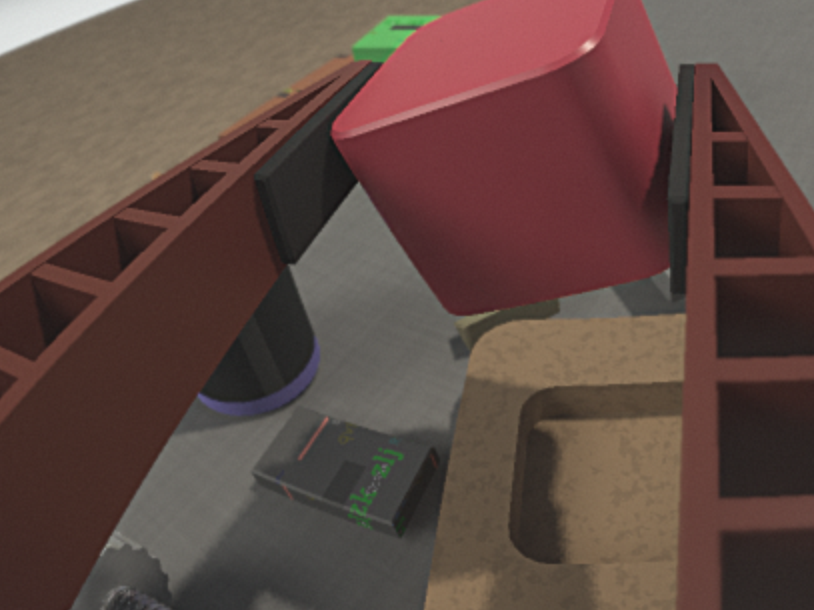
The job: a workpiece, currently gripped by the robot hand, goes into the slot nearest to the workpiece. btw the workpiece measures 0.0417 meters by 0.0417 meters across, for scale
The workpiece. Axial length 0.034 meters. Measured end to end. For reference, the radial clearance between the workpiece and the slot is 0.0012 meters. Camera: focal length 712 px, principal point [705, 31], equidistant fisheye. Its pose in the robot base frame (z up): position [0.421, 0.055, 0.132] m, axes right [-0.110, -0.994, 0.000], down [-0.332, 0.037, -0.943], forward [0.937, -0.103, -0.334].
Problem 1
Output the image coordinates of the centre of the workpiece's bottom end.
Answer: [575, 214]
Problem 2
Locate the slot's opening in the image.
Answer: [629, 465]
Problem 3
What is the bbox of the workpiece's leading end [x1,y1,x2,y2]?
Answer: [439, 118, 692, 321]
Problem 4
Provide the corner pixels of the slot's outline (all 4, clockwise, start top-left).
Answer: [522, 385], [729, 376], [764, 551], [505, 563]
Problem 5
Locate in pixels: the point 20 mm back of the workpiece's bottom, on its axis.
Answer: [522, 113]
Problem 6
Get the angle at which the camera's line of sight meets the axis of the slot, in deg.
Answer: 35.9 degrees
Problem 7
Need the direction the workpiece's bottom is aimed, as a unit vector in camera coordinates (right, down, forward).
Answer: [0.33, 0.87, 0.37]
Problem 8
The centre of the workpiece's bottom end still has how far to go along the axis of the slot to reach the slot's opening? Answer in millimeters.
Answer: 50.3 mm
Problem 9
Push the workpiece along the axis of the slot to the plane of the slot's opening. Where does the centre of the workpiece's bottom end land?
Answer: [600, 412]
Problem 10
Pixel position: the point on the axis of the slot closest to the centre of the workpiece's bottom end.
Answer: [607, 265]
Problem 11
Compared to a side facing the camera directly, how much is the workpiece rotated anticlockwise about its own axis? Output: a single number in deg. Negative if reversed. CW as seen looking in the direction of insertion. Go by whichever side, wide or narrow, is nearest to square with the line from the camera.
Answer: -24.6
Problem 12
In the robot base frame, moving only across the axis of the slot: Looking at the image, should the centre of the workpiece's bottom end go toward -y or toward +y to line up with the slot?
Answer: -y
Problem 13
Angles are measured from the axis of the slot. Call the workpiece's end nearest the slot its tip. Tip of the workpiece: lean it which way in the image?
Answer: Left
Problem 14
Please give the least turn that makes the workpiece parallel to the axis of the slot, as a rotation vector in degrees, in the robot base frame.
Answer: [19, 1, 0]
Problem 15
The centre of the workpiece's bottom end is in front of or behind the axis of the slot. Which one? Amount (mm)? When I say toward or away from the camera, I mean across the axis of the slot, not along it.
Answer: behind, 14.4 mm
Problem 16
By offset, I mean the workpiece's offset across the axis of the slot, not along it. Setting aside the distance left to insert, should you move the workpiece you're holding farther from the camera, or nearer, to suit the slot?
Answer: Nearer
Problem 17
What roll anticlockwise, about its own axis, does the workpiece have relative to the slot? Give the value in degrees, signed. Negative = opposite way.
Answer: -6.3
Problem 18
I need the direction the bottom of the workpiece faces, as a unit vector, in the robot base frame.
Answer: [0.02, -0.33, -0.94]
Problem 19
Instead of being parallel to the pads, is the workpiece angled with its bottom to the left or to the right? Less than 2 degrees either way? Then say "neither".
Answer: right
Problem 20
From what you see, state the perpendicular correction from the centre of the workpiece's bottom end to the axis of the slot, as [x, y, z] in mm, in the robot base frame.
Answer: [-14.0, -5.4, 0.0]
